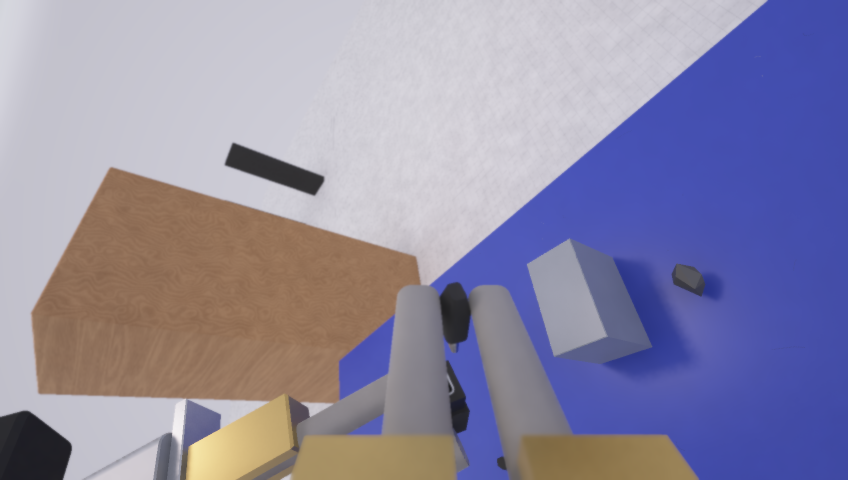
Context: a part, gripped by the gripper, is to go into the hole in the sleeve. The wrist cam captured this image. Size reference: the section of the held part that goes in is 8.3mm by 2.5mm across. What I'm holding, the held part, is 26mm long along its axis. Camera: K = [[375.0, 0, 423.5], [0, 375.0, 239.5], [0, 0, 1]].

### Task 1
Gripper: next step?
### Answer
Turn the part 4 deg anticlockwise, as seen from its tail end. Shift the part 0.9 mm to the left and 5.4 mm nearer to the camera. Then push it straight in.
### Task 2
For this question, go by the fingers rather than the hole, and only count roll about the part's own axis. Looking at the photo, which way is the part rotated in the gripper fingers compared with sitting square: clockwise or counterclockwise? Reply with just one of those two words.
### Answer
counterclockwise
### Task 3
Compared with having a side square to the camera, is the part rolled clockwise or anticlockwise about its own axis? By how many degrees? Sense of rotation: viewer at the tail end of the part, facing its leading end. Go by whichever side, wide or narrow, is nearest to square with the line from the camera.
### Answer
anticlockwise, 25 deg
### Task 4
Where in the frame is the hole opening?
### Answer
(444, 381)
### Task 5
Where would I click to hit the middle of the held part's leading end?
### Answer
(451, 343)
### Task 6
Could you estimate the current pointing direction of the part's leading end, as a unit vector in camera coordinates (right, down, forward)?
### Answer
[-0.01, 0.77, 0.64]
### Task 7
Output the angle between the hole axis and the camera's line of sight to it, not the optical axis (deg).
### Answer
29 deg
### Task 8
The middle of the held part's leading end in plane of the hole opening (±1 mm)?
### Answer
no
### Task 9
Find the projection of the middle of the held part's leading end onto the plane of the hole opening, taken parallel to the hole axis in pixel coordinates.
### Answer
(448, 368)
